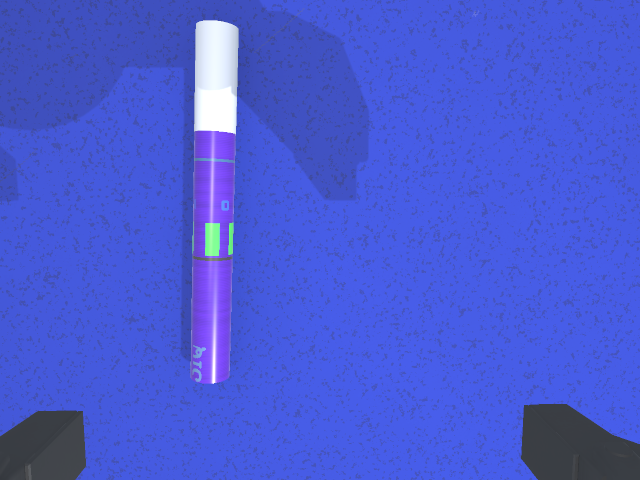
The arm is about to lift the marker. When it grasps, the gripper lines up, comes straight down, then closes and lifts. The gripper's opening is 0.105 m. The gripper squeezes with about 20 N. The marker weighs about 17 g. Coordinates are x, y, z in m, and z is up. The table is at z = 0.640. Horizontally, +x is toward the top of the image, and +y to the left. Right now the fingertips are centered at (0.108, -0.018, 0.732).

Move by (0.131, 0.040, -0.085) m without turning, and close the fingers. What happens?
The fingers miss it, and close on air.

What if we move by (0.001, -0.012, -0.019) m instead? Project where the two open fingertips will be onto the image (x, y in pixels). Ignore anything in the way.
(158, 397) and (532, 392)

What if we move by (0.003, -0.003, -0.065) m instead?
(174, 337) and (452, 334)
